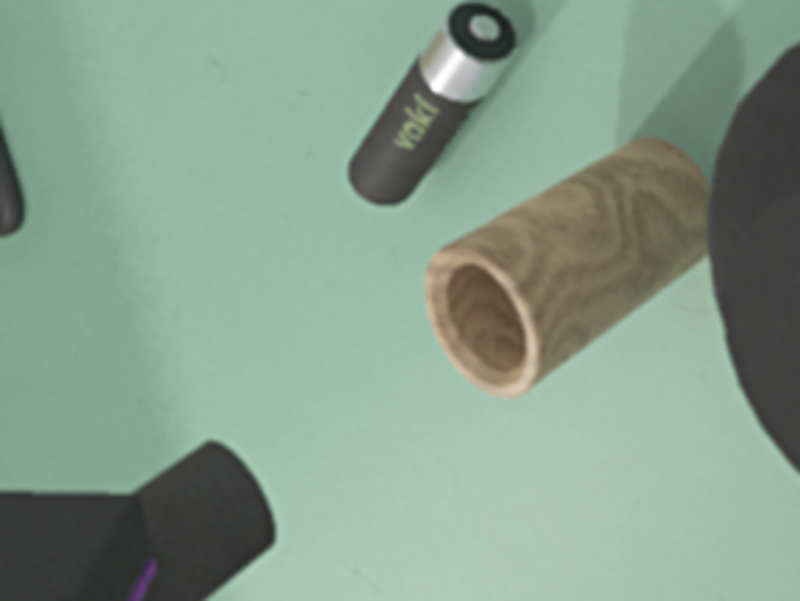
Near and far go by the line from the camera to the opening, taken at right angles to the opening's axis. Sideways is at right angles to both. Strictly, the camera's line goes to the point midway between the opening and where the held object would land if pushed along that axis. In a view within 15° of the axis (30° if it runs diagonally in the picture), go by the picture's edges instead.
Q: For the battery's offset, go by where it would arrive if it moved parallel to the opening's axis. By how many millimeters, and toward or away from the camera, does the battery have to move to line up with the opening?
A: 1 mm away from the camera.
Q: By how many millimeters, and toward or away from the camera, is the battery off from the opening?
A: 1 mm toward the camera.
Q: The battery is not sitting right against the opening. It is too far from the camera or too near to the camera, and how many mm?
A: Too near to the camera, by 1 mm.
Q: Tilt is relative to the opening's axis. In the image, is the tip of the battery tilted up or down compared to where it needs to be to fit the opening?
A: up
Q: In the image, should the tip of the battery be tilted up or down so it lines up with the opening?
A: down
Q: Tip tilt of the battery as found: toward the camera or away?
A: As found, the tip is tilted 3° toward the camera.
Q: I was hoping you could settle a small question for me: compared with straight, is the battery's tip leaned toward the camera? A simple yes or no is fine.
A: Yes
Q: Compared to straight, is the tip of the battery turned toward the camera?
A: Yes
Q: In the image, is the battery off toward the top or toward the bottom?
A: Bottom
